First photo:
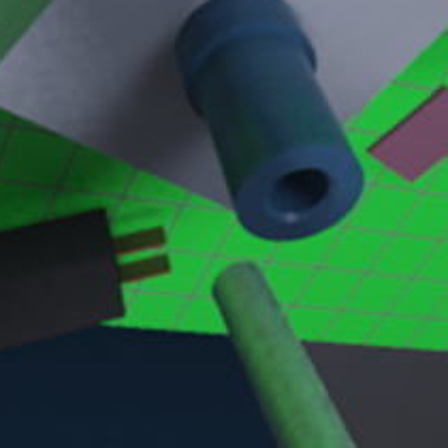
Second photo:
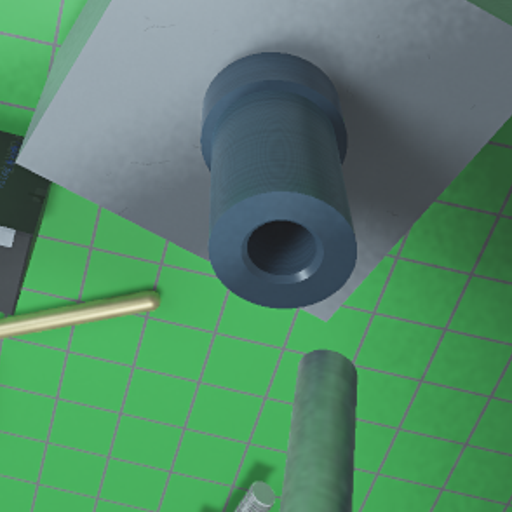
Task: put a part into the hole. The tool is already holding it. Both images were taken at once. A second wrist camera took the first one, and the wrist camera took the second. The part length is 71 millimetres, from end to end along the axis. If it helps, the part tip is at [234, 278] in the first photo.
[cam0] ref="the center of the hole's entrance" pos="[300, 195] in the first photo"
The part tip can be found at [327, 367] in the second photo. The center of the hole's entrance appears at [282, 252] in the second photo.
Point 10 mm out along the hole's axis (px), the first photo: [322, 246]
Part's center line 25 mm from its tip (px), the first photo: [305, 425]
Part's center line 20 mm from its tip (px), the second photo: [318, 483]
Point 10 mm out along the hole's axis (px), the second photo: [285, 300]
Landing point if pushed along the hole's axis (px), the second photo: [321, 318]
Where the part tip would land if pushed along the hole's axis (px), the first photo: [219, 226]

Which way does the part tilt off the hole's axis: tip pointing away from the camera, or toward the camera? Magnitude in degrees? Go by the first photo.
Away, 6.4 degrees

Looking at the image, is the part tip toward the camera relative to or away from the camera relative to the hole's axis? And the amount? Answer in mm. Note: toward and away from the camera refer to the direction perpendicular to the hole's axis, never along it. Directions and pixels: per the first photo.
Away, 0.4 mm

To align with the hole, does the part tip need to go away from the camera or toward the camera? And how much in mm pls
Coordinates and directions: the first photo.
Toward, 0.4 mm

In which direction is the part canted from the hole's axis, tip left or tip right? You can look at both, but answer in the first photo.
Left

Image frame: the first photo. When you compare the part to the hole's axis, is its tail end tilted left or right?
Right

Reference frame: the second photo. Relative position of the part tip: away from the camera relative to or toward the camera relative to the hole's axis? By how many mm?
Away, 12.9 mm

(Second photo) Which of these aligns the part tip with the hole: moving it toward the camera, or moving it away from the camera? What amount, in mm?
Toward, 12.9 mm
